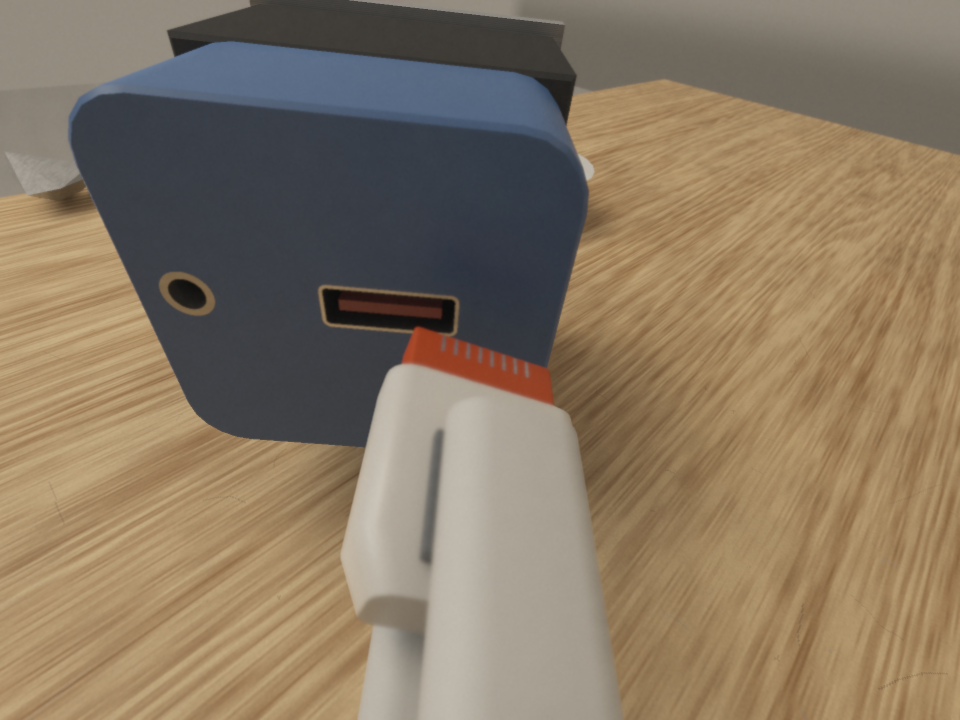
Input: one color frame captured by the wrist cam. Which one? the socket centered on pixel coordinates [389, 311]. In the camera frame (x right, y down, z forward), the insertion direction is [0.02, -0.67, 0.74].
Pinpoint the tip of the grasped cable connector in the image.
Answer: (477, 363)

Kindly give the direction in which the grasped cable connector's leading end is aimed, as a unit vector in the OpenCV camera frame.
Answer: [0.02, -0.69, 0.73]

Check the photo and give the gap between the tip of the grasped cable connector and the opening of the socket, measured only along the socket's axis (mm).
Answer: 12.9 mm

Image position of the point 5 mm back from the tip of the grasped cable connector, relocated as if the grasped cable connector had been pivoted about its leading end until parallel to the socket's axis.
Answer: (476, 384)

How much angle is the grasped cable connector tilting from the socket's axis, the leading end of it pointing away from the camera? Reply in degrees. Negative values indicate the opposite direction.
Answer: -1

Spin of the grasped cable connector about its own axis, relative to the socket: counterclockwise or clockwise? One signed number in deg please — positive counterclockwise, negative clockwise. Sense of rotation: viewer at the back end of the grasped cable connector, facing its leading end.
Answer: -17

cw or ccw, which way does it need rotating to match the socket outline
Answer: ccw

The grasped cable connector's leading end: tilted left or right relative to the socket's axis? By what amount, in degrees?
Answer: 0 degrees

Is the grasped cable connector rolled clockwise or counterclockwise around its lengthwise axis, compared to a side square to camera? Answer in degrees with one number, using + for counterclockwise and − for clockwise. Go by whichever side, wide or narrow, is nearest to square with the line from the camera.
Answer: -21
